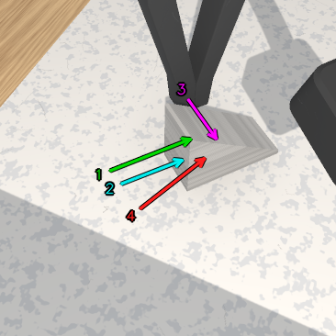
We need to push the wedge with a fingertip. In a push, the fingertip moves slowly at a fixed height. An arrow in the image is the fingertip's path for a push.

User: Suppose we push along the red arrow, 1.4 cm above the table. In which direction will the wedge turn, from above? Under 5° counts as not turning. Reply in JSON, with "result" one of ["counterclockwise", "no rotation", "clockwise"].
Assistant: {"result": "counterclockwise"}
